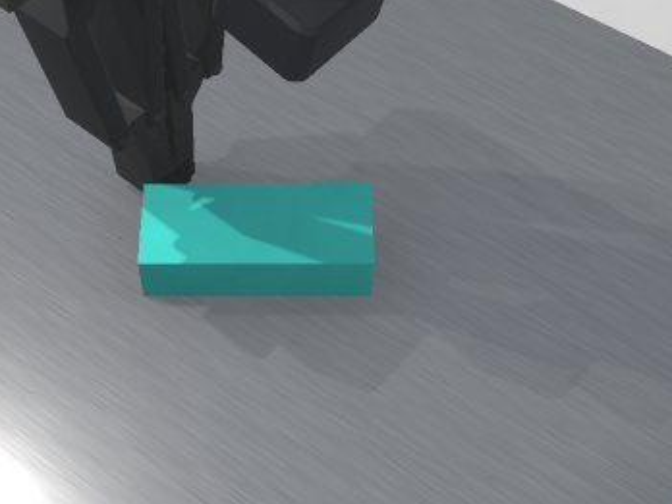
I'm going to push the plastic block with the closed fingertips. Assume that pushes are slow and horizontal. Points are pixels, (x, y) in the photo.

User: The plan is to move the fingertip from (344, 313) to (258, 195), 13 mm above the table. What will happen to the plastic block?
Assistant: It slides, and turns counterclockwise by about 60° (seen from above).
